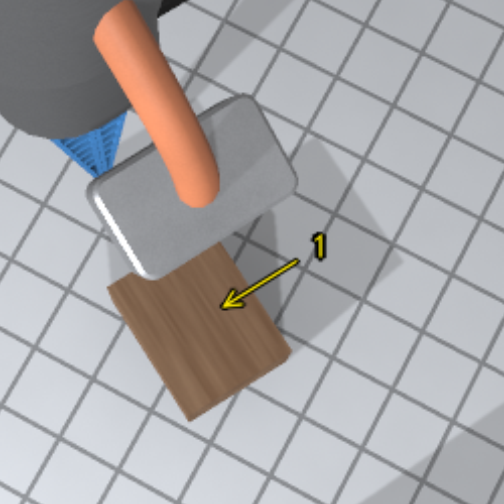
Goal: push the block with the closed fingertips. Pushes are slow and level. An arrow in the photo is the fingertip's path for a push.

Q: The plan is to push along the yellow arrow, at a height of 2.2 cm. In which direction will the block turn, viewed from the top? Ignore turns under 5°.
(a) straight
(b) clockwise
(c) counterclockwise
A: a
